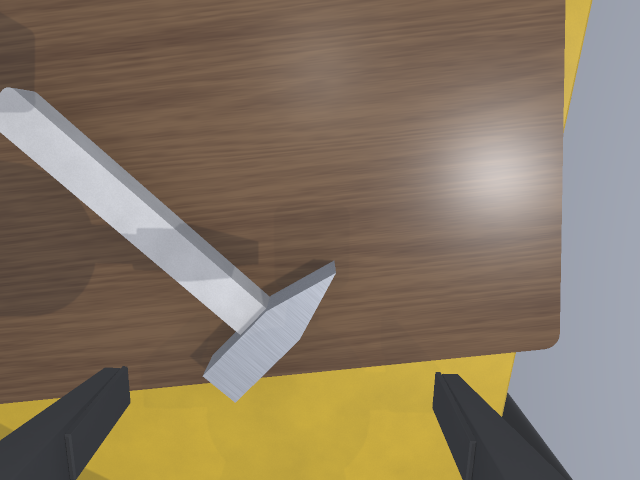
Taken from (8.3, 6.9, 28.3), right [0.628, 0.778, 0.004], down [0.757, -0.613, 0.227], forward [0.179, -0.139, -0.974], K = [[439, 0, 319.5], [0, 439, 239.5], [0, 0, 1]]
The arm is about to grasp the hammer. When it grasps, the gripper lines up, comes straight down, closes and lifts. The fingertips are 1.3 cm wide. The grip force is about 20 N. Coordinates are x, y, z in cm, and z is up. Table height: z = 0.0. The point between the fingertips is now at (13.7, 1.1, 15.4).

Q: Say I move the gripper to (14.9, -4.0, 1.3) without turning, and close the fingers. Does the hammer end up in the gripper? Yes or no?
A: Yes

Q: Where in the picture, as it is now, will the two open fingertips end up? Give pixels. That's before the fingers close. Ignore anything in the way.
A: (176, 323) and (326, 326)

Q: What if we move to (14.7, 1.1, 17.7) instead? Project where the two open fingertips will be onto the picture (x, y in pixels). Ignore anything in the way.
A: (120, 453) and (474, 459)

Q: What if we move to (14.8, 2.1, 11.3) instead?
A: (206, 333) and (442, 337)

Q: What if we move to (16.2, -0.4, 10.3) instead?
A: (192, 377) and (409, 381)

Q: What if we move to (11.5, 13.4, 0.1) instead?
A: (351, 109) and (511, 113)
